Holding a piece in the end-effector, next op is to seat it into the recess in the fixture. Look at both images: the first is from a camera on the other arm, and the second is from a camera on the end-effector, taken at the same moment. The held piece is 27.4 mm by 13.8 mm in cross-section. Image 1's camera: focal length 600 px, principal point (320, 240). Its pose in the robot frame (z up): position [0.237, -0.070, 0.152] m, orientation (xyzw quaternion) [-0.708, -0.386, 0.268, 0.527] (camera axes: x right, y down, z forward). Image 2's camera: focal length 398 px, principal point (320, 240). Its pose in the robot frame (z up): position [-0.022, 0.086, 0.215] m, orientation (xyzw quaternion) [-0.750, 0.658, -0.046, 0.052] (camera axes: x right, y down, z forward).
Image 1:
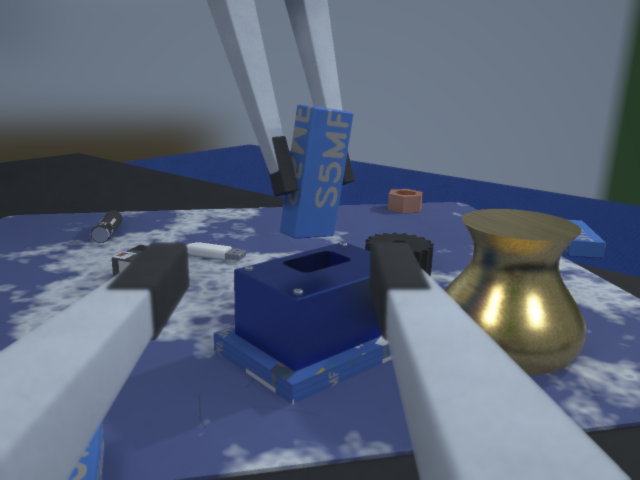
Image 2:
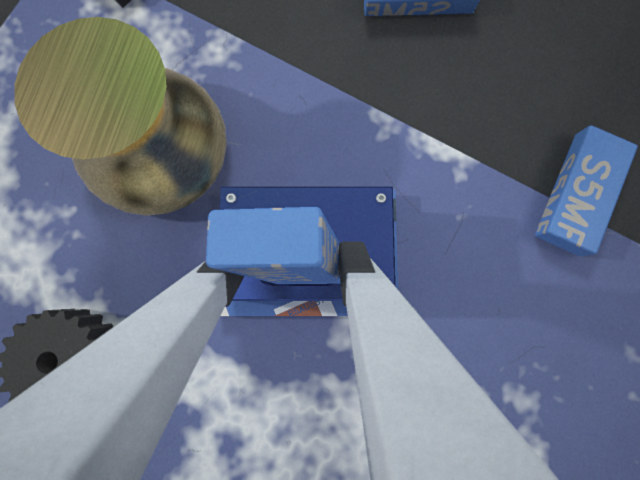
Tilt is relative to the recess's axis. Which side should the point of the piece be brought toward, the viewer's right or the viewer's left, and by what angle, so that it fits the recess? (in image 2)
The viewer's left, 8°
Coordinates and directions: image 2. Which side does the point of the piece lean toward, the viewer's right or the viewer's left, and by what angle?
The viewer's right, 8°
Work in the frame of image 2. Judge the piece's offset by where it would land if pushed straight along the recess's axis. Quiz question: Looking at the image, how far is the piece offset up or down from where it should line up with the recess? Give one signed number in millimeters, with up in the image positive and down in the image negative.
-3.2 mm
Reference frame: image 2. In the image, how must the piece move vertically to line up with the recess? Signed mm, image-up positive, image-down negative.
+3.2 mm
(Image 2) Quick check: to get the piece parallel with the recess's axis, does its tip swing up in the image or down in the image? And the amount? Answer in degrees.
up, 2 degrees
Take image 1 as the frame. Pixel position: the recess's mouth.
(317, 261)
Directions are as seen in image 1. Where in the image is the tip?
(307, 234)
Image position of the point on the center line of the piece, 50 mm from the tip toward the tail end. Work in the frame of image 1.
(321, 137)
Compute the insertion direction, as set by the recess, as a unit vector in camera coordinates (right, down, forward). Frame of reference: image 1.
[-0.03, 0.95, 0.30]
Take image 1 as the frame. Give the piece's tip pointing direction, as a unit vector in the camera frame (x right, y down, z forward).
[-0.15, 0.96, 0.23]
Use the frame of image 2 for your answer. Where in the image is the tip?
(308, 266)
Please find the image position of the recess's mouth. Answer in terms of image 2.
(298, 260)
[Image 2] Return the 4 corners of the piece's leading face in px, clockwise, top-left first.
(276, 250), (342, 249), (342, 282), (275, 282)
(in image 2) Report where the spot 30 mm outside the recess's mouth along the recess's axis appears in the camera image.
(294, 253)
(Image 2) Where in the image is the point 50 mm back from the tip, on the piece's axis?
(277, 246)
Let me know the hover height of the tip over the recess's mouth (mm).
14.9 mm
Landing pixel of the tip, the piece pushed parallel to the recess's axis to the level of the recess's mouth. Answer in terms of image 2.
(309, 268)
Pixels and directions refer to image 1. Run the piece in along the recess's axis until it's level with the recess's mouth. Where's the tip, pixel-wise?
(306, 261)
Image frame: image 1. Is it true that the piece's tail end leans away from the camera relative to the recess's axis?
yes
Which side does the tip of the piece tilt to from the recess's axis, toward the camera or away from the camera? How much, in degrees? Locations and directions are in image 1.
toward, 4 degrees
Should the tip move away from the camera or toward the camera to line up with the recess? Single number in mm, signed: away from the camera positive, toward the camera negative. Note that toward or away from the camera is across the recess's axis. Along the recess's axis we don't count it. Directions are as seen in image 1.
0.6
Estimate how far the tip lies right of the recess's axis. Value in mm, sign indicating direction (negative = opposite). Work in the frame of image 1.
-5.6
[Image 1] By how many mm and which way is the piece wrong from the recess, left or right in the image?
5.6 mm left
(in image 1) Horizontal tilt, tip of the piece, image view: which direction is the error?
Left
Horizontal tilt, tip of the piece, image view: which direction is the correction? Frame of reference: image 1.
Right
